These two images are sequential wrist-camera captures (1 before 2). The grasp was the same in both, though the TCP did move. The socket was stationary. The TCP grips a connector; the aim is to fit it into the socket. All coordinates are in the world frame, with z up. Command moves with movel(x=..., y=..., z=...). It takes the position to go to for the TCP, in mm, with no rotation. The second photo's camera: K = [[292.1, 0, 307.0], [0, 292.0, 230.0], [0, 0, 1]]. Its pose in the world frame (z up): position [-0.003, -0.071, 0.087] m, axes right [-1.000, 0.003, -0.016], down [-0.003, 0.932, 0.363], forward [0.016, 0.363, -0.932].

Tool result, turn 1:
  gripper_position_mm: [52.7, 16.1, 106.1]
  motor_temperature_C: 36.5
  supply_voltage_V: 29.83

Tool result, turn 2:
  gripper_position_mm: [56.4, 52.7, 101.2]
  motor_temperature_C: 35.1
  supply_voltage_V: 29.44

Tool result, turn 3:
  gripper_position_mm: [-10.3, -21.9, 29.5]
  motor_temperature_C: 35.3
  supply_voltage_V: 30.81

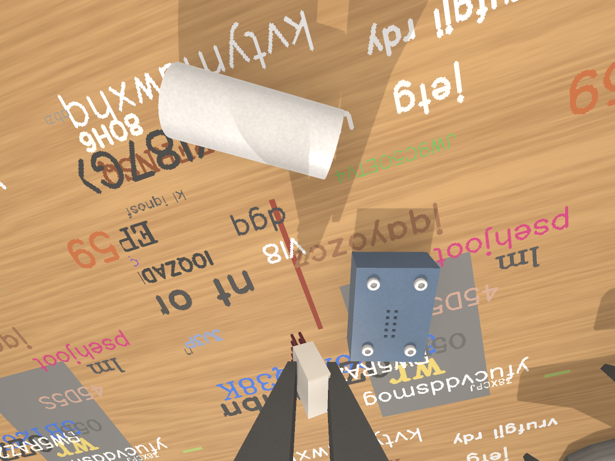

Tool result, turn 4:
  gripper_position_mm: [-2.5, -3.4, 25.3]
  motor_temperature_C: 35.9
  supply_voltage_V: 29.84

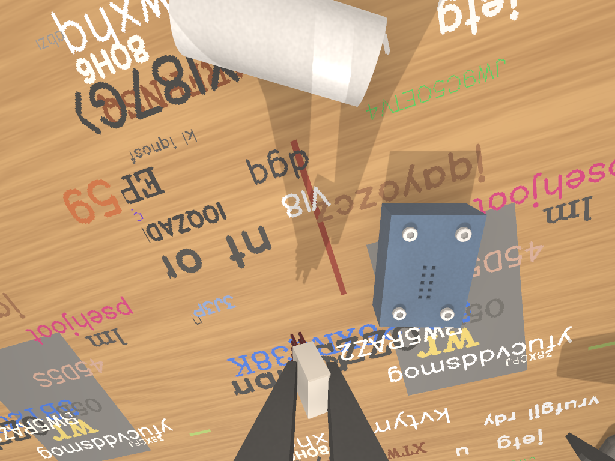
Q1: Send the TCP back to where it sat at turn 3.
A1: movel(x=-10.3, y=-21.9, z=29.5)
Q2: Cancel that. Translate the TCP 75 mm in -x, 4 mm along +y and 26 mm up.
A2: movel(x=-77.5, y=0.6, z=51.3)
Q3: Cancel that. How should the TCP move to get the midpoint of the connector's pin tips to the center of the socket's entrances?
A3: movel(x=-41.5, y=-24.8, z=21.8)
